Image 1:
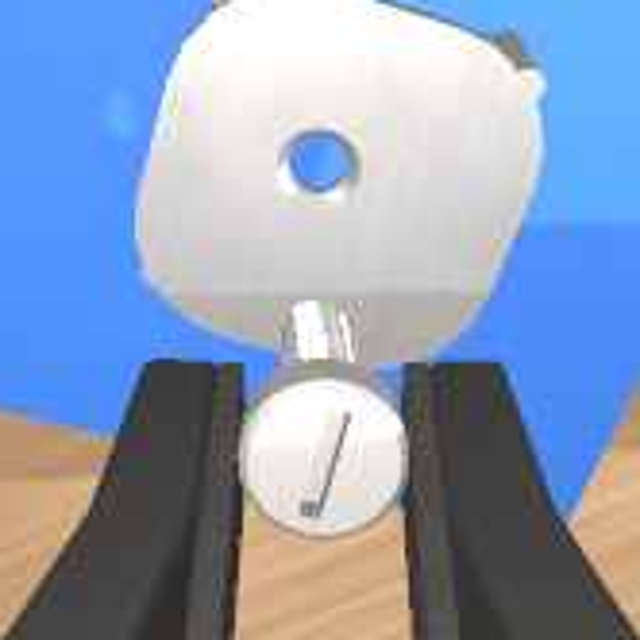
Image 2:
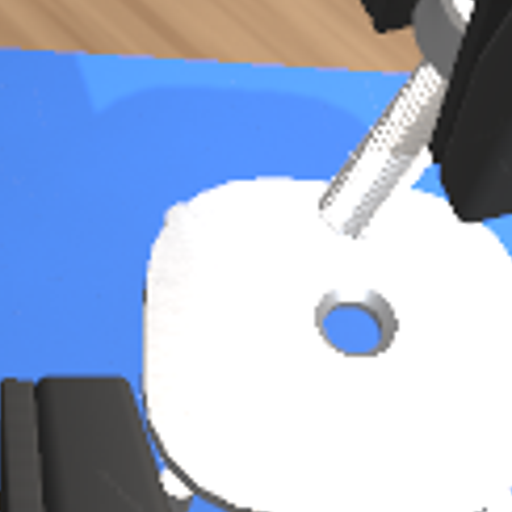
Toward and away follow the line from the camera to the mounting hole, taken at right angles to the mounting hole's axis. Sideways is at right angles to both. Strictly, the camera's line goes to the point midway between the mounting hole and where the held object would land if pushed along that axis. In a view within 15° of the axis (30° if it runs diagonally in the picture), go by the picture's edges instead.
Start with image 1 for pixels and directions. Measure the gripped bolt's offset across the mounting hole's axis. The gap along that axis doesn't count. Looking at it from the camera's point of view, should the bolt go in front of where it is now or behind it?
front
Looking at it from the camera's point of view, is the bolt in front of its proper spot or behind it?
behind
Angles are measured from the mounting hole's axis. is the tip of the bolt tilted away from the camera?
yes
